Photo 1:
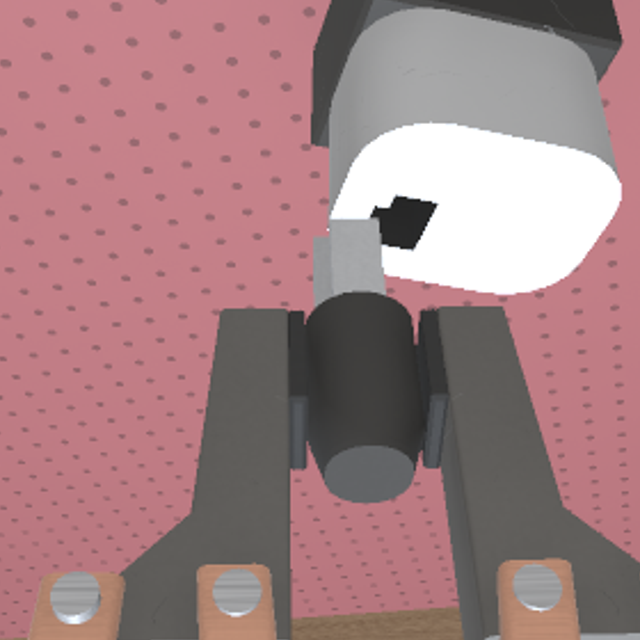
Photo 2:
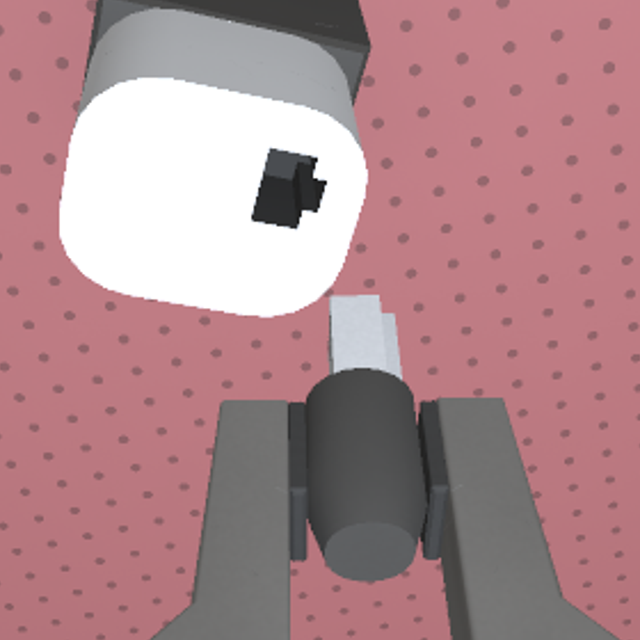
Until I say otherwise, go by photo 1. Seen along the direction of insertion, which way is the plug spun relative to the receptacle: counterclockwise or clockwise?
It's spun counterclockwise.
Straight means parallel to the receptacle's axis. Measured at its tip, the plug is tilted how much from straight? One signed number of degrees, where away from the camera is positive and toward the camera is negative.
+7°
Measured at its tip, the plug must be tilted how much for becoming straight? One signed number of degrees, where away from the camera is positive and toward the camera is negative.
-7°
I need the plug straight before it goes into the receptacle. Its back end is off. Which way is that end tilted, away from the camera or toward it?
Toward the camera.
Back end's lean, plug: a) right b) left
a
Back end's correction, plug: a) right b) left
b
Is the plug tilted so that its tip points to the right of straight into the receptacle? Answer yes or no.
no
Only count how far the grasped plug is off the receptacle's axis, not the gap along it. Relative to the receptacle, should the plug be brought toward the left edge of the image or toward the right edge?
It should be brought toward the right edge.
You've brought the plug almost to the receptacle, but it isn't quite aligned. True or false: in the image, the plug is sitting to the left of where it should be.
True
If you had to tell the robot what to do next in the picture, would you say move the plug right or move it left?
I'd say move it right.
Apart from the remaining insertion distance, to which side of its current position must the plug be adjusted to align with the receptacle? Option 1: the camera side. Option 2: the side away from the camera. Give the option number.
2
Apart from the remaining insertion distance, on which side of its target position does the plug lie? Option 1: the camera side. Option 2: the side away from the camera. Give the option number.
1
